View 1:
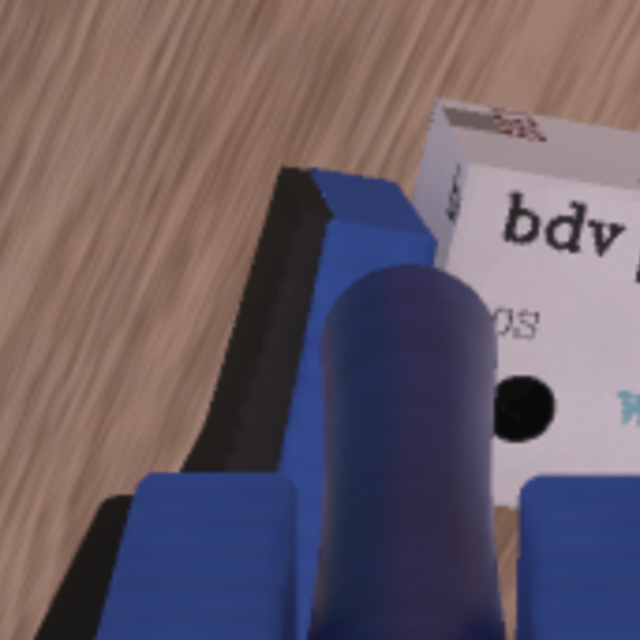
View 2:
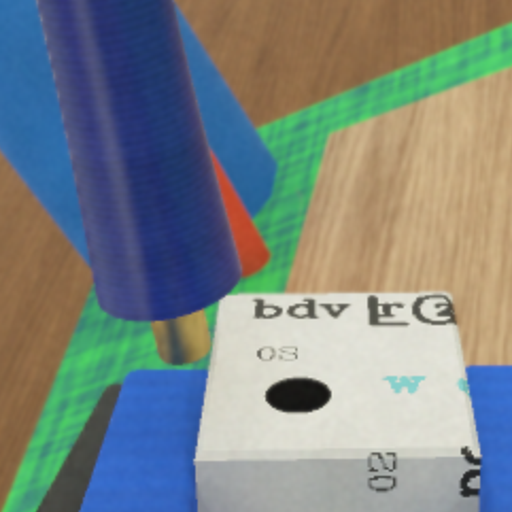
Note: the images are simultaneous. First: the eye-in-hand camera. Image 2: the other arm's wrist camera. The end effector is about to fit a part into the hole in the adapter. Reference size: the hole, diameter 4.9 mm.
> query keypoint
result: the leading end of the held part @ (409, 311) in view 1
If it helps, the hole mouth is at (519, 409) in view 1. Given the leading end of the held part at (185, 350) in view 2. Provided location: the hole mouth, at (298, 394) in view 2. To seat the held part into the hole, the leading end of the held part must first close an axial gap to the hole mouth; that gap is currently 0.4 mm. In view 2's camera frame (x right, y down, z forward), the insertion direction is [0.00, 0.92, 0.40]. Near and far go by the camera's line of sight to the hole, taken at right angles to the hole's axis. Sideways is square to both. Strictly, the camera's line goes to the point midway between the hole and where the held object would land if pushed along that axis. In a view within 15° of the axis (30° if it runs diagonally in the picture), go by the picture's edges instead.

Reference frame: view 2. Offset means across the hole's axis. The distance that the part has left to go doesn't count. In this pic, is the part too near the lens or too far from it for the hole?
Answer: Too far

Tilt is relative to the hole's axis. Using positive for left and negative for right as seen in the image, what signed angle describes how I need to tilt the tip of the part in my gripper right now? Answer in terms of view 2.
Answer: 7.8°

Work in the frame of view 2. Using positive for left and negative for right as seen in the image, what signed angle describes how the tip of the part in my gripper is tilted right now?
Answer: -7.8°

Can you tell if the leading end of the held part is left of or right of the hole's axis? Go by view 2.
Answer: Left

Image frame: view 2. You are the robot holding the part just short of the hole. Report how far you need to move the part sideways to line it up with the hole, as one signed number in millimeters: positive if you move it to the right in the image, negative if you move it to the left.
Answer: +9 mm
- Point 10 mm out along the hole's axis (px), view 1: (547, 471)
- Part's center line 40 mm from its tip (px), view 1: (407, 597)
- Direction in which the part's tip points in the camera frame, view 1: [-0.02, -0.28, 0.96]
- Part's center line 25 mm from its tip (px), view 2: (120, 65)
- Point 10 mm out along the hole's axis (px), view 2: (295, 281)
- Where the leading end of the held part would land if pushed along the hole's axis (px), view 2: (185, 355)
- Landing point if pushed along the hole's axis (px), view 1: (408, 308)

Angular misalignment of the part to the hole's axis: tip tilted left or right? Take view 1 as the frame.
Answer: Right
